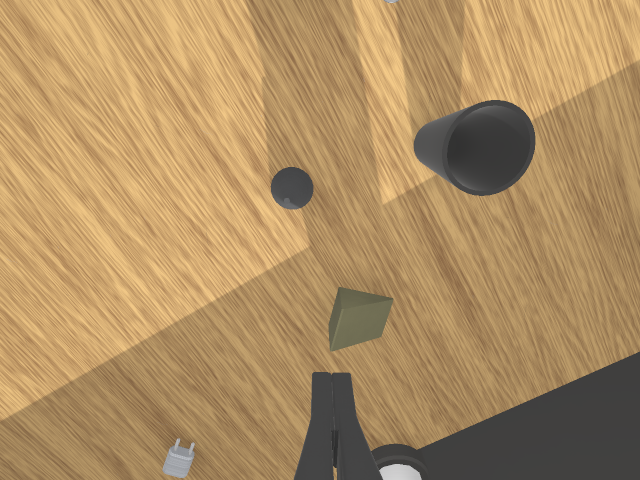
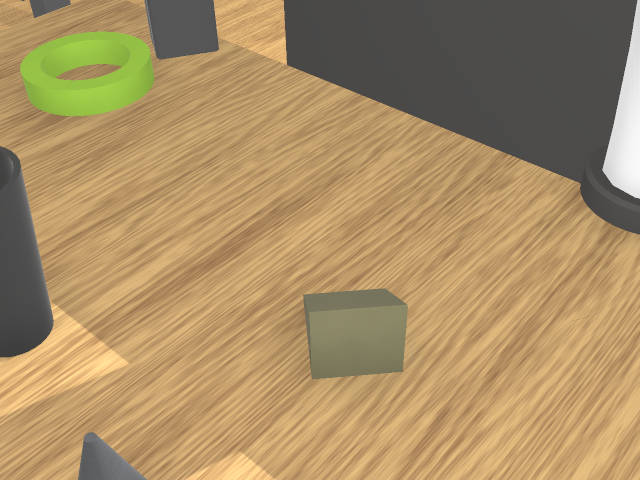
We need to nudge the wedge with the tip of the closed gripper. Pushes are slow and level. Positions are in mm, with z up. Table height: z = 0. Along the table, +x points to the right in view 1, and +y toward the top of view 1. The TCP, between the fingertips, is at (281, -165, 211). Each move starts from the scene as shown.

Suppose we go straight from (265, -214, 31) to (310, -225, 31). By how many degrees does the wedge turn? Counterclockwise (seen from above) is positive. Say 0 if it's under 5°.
-15

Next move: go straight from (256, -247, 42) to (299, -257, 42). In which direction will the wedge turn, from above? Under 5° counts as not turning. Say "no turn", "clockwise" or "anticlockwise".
anticlockwise

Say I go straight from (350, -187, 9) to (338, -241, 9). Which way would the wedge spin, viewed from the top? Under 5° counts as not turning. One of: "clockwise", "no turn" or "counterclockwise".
clockwise

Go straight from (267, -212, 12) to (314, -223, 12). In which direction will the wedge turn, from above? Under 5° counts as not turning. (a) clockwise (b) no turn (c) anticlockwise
a

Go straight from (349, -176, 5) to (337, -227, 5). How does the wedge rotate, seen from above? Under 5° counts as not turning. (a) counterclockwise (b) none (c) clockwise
c

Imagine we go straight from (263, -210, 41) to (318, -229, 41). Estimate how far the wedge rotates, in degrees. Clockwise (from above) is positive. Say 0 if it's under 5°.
20
